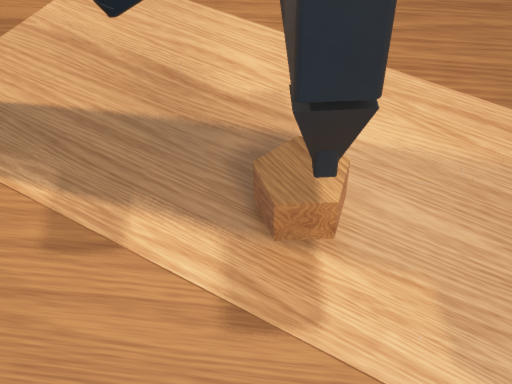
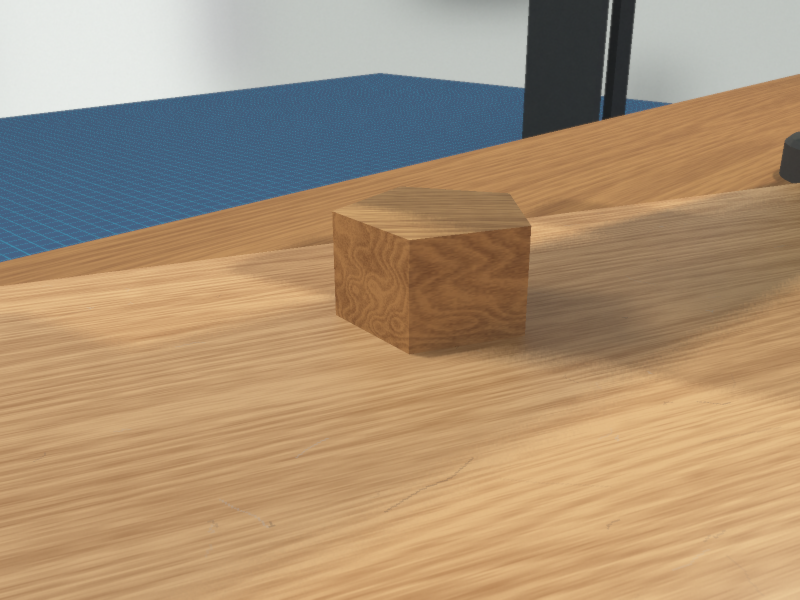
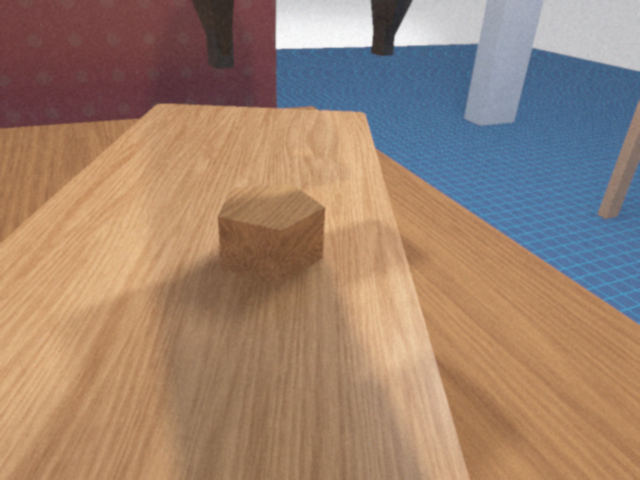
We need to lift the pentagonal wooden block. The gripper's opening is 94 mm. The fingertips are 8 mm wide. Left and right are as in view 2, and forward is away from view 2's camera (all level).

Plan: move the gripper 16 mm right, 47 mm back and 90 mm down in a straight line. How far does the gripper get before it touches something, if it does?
All the way
